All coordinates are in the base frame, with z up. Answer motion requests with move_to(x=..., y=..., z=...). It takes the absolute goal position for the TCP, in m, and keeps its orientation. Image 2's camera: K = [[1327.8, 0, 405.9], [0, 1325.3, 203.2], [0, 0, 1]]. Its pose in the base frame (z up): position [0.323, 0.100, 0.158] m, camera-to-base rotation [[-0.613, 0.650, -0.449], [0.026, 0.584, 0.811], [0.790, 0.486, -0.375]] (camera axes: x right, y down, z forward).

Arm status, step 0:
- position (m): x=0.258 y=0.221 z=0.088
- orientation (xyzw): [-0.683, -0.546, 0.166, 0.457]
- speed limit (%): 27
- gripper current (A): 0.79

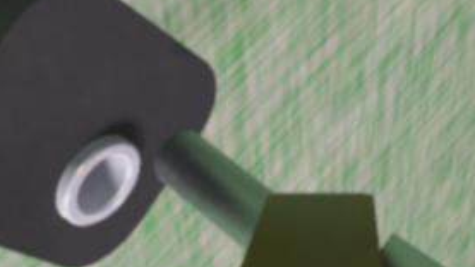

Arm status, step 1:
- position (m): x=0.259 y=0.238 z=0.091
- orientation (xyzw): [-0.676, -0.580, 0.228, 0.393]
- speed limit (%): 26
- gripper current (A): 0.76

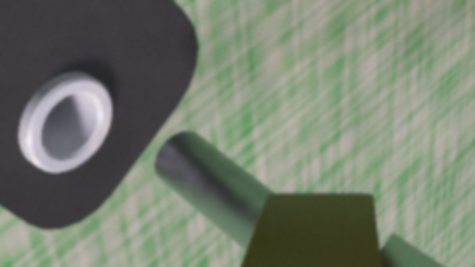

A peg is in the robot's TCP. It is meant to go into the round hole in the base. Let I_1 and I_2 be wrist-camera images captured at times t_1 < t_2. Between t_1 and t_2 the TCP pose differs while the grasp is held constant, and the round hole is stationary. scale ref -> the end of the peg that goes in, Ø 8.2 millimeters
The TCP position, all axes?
x=0.259 y=0.238 z=0.091
